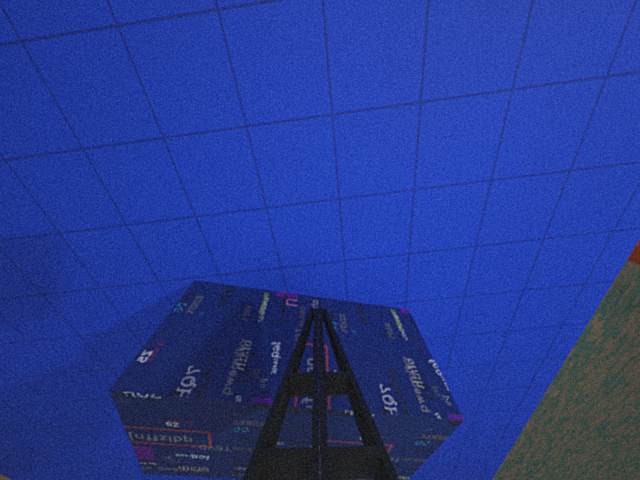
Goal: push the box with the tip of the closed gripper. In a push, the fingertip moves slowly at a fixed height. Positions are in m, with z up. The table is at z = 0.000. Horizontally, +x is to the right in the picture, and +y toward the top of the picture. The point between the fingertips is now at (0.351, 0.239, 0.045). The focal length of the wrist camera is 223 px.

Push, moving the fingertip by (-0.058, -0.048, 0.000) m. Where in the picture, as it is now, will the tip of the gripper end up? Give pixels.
(201, 384)

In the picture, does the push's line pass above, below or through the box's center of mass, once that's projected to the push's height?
Above it

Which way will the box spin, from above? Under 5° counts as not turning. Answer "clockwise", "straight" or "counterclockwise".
counterclockwise

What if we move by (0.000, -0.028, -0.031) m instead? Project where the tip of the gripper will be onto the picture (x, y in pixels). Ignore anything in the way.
(317, 307)

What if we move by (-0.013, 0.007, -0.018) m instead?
(288, 271)
